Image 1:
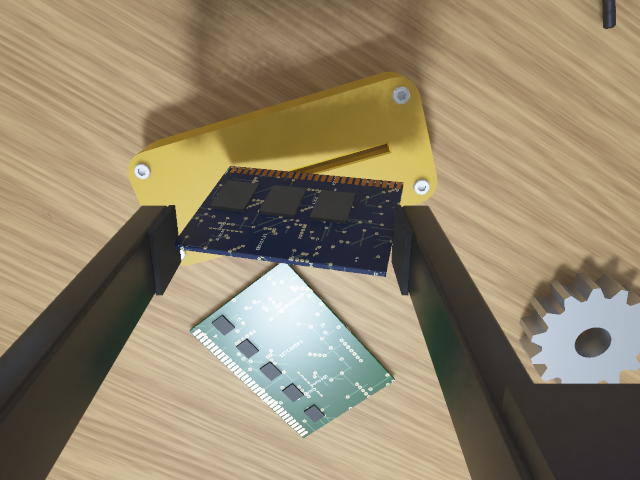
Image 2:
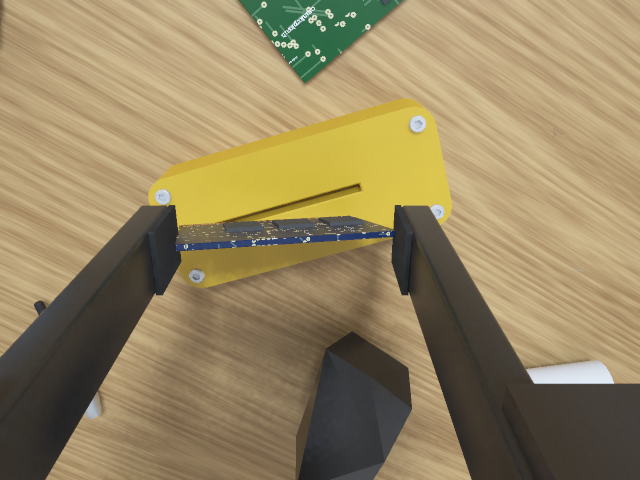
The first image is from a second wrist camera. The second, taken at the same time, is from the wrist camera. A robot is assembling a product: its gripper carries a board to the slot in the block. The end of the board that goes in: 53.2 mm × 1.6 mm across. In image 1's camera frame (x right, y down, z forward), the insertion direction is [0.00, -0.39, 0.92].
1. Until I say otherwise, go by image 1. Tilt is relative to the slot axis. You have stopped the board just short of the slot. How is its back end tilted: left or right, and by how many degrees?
Left, 13°
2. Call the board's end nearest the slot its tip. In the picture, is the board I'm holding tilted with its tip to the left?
No
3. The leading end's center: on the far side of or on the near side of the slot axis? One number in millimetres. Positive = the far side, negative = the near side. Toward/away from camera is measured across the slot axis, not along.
-1.2
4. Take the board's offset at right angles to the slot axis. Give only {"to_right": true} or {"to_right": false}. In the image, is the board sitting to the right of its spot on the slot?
{"to_right": true}
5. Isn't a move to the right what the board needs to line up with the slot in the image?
No
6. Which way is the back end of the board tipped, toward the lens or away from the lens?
Away from the lens
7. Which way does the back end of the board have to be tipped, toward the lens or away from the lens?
Toward the lens
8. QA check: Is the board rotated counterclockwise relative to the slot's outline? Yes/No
No
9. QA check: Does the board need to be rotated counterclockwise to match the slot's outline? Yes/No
Yes
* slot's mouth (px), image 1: (304, 171)
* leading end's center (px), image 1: (314, 175)
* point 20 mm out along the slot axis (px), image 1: (303, 191)
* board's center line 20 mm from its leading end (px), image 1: (296, 213)
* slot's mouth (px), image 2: (279, 210)
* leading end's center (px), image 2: (268, 222)
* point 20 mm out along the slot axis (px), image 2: (274, 233)
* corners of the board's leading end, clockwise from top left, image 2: (181, 224), (348, 215), (348, 220), (182, 230)
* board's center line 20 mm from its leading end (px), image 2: (278, 230)
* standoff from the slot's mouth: 8.3 mm
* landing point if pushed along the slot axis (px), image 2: (270, 213)
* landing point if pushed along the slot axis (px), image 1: (314, 168)
